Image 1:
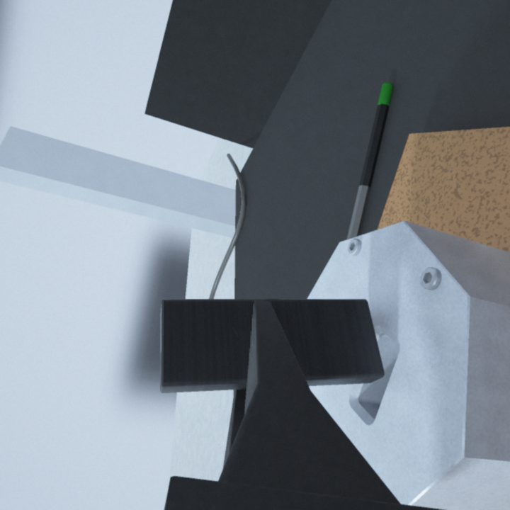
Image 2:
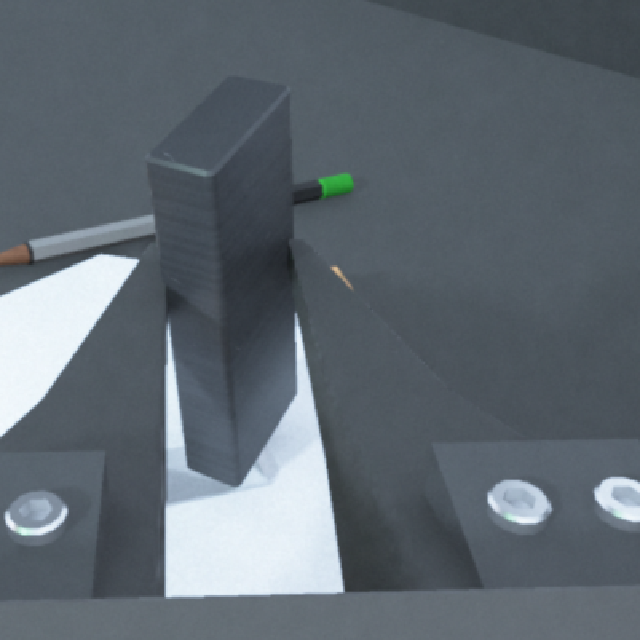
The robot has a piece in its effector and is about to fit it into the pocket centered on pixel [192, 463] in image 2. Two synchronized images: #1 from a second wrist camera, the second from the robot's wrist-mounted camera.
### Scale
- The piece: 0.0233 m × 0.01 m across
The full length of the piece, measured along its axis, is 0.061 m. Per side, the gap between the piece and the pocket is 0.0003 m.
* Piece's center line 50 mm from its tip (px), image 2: (226, 187)
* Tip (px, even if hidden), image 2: (244, 429)
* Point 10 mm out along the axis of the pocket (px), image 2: (201, 421)
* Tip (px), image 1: (368, 340)
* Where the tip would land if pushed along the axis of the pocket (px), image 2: (240, 444)
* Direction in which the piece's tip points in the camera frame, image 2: [0.08, 0.80, 0.60]
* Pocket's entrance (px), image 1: (372, 374)
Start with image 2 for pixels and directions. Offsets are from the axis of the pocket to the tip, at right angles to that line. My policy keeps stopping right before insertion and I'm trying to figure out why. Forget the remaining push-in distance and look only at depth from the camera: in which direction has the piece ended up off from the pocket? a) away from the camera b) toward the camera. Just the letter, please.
a
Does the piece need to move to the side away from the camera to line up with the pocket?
No
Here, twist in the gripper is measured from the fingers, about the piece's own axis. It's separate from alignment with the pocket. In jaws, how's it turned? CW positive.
+30.6°
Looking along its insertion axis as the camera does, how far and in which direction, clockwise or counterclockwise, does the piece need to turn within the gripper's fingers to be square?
It needs to turn 30.6° counterclockwise in the fingers.
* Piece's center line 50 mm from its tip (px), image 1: (201, 344)
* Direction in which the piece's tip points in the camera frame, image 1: [0.98, 0.02, 0.22]
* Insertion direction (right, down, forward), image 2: [-0.14, 0.81, 0.58]
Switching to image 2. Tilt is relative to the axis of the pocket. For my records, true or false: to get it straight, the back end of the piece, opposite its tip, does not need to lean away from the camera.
False
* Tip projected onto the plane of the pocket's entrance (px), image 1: (379, 342)
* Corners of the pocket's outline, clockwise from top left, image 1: (375, 330), (396, 345), (369, 420), (351, 400)
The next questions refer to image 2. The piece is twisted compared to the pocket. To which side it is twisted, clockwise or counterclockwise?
Counterclockwise
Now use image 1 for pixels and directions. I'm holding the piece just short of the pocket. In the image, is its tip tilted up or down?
Up
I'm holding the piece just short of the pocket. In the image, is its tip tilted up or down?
Up
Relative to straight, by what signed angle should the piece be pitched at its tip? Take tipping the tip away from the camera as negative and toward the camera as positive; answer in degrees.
-7.1°
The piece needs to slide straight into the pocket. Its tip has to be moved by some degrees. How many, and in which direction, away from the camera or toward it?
7.1 degrees, away from the camera.
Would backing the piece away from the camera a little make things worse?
No
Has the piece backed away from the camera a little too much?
No
